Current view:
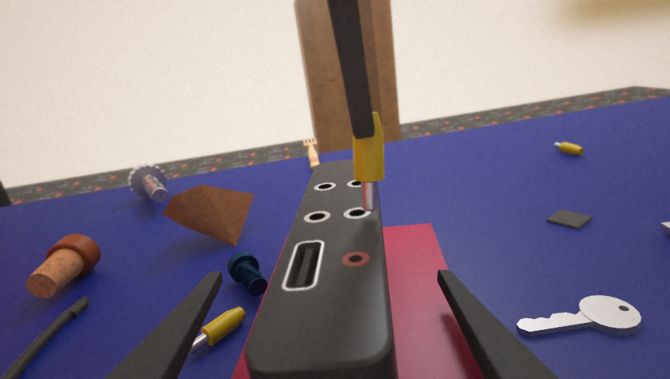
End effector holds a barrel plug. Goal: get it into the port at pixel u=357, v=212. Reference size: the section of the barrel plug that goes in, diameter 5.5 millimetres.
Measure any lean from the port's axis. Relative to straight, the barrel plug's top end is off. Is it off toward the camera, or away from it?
away
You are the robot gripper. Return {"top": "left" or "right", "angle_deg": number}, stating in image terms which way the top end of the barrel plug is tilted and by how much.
{"top": "right", "angle_deg": 5}
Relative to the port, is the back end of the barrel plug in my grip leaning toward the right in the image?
Yes
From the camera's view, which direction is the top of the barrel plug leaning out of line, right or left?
Right
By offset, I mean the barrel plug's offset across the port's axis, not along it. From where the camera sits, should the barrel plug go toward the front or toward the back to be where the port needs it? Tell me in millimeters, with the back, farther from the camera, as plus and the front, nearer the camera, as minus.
+5.5 mm
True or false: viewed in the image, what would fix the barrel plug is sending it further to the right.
False
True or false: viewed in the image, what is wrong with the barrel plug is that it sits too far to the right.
True
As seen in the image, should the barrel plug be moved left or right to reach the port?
Left
